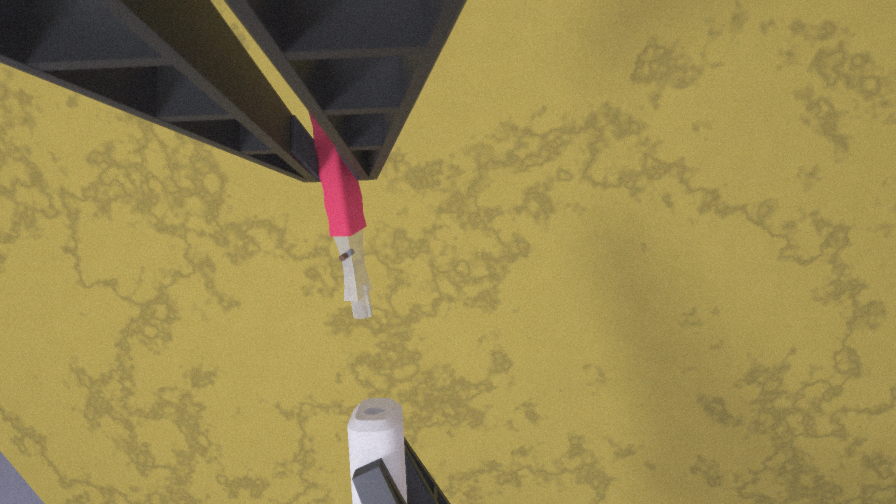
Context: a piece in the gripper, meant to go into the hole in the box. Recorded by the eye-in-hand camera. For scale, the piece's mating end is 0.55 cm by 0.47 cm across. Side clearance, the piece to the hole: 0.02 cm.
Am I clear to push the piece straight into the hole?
Not yet. Tilt the piece's tail end 5° to the right and 9° further from the camera, pivoting on its tip. Roll it 20° anticlockwise, as seen from its tail end. Shift the piece 1.5 mm to the right. Then push it straight in.
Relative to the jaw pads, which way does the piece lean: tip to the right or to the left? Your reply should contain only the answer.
right
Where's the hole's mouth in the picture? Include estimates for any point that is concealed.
(373, 411)
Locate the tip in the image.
(362, 315)
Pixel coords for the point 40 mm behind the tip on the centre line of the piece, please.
(339, 172)
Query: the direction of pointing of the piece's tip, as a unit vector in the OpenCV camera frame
[0.10, 0.95, 0.30]
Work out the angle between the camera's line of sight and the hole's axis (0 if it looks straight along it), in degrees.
67°
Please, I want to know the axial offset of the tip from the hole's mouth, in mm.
27.9 mm
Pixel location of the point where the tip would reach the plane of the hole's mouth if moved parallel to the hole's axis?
(367, 411)
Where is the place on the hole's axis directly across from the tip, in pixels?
(367, 315)
